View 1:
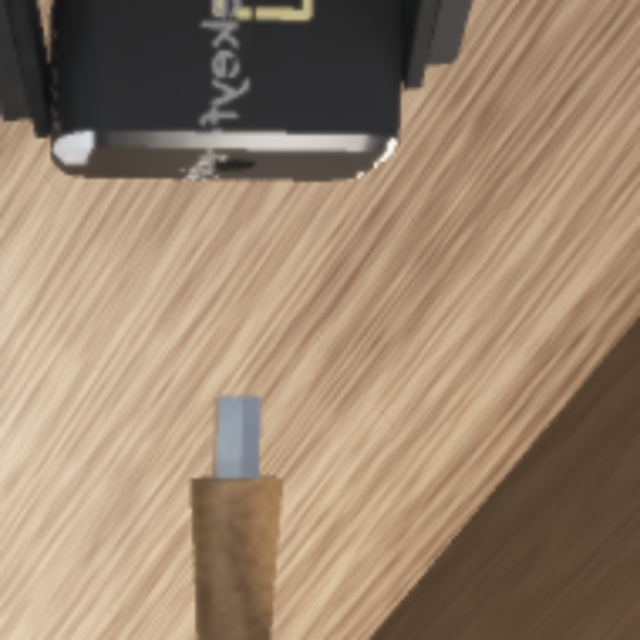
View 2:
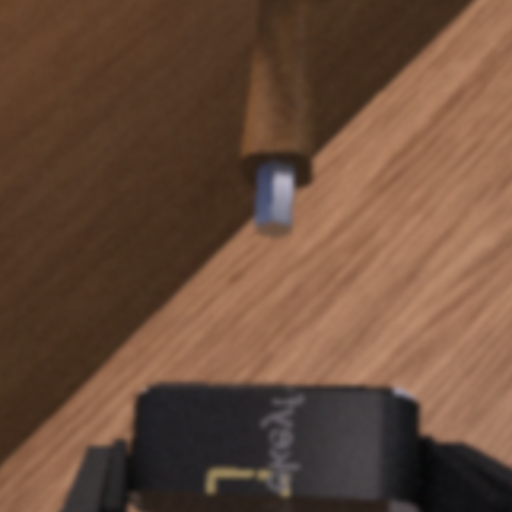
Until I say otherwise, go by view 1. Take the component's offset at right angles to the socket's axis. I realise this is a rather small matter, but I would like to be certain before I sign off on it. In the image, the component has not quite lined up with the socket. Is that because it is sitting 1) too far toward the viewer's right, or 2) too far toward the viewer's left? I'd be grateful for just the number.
1
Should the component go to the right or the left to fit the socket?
It should go to the left.
